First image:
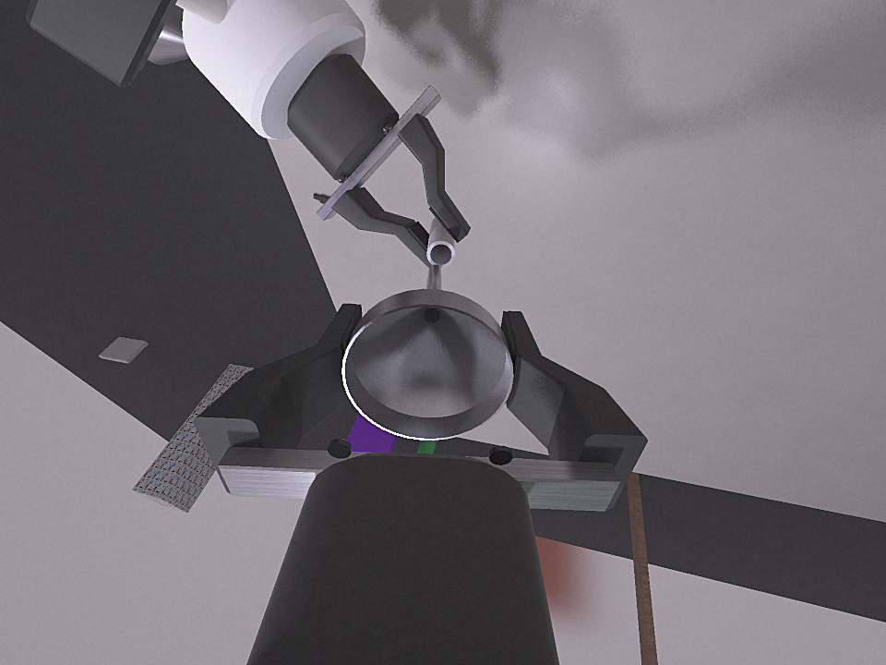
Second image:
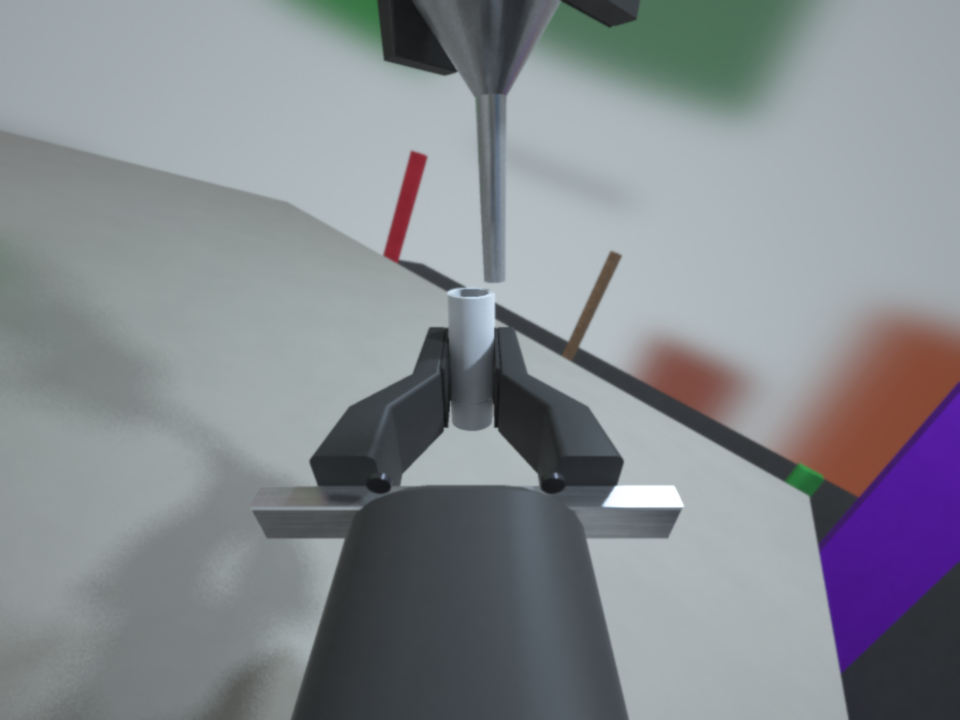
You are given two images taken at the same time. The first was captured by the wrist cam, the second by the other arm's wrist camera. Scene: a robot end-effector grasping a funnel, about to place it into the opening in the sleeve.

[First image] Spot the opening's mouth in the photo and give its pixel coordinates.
[441, 254]
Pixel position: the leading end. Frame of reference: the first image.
[434, 270]
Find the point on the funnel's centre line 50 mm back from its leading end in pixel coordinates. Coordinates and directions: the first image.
[431, 317]
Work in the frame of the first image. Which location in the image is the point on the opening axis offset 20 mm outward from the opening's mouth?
[440, 270]
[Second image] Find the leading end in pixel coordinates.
[494, 280]
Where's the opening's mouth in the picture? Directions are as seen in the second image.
[471, 292]
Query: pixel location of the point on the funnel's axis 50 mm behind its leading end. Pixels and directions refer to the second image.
[490, 89]
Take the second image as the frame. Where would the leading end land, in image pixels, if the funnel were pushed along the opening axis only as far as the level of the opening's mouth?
[494, 290]
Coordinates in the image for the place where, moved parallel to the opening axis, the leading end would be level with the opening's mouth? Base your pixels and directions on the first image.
[435, 268]
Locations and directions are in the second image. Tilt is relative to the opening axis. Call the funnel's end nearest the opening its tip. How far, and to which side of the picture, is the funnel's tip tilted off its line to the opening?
2.1° to the right
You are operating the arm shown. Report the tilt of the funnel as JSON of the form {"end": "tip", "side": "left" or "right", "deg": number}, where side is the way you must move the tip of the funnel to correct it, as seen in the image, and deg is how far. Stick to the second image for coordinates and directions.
{"end": "tip", "side": "left", "deg": 2.1}
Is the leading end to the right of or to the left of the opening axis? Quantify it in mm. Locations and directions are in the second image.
Right, 7 mm
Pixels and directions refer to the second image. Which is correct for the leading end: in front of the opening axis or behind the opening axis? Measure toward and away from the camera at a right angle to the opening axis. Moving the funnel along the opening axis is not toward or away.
Behind
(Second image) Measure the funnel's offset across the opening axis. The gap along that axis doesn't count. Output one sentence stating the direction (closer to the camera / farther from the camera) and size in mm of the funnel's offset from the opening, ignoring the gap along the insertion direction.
The funnel is 3 mm farther from the camera.
